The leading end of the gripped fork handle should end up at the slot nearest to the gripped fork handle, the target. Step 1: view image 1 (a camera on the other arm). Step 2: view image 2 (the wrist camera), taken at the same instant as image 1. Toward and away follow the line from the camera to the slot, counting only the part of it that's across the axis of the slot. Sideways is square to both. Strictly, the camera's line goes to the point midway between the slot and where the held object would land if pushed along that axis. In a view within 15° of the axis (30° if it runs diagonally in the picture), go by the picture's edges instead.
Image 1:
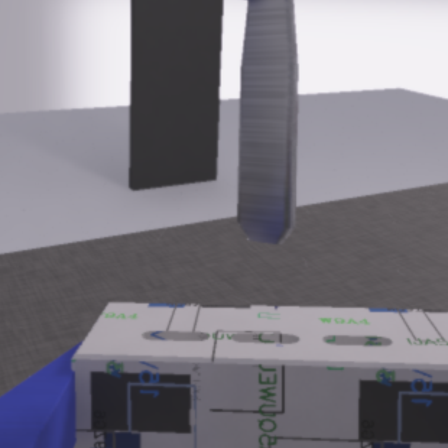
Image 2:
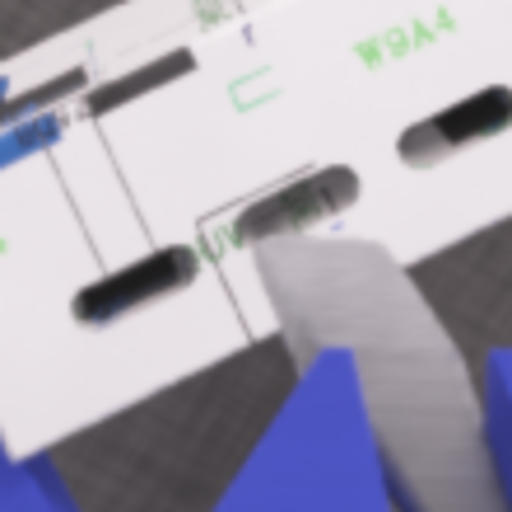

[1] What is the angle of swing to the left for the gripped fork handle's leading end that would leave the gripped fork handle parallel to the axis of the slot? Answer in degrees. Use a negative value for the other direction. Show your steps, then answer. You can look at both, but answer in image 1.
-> Leading end at (265, 241)
50 mm back along its center line: (269, 20)
If it were straight, that would be at (265, 19)
The difference has a component of 4.4 px to the right
At about 4.5 px/mm, that's 4.4 / 4.5 = 1.0 mm
Its rear end leans asin(1.0 / 50) = 1° that way, so its leading end points to the left
Final answer: -1

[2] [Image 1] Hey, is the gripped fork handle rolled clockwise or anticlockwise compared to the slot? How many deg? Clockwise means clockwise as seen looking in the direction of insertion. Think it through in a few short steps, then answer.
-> Across its leading end, its midline runs from (248, 239) to (282, 243)
Matched to the slot, that would run from (246, 240) to (284, 242)
So it's rolled about 29° clockwise
Final answer: 29° clockwise

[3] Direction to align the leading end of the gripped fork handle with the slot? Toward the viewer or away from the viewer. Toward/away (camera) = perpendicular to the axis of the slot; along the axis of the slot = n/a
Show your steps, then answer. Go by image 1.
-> Image 1: leading end at (265, 241), slot at (265, 338)
Image 2: leading end at (317, 249), slot at (297, 207)
Let g be the gap along the axis, d the offset away from image 1's camera, and s the offset to the right in image 1
s ≈ 0.0 mm
In image 1 it looks 21.0 mm out along the axis: 0.93 g + 0.37 d = 21.0
In image 2 it looks 4.6 mm out along the axis: 0.3 g - 0.95 d = 4.6
Solving: g = 21.8 mm, d = 2.0 mm
Final answer: toward

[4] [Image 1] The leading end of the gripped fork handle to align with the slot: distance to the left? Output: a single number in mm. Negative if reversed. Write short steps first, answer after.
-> Leading end at (265, 241), slot at (265, 338)
Gap along the axis ≈ 21.8 mm
Pushed straight in, it lands at (265, 334)
Its miss has a component of 0.1 px to the right
Scale that way ≈ 4.4 px/mm
Offset = 0.1 / 4.4 = 0.0 mm
Final answer: 0.0

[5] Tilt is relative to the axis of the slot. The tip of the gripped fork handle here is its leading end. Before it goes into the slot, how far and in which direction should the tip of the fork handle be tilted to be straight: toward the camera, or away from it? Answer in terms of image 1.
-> 3° away from the camera
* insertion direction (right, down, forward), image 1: [0.01, 1.00, 0.08]
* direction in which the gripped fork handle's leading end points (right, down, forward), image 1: [-0.02, 1.00, 0.04]
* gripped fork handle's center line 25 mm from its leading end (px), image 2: (354, 317)
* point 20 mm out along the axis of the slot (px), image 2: (322, 261)
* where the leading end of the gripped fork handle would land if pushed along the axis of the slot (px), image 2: (290, 191)

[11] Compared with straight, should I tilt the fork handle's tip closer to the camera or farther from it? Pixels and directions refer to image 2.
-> Closer to the camera.

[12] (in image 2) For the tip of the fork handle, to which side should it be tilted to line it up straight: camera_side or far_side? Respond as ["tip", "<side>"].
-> ["tip", "camera_side"]

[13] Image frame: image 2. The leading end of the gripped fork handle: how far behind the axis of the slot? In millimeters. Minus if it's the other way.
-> -2.0

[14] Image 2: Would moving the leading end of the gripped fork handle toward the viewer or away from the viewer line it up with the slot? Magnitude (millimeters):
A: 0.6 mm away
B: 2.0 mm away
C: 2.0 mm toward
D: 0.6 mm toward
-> B
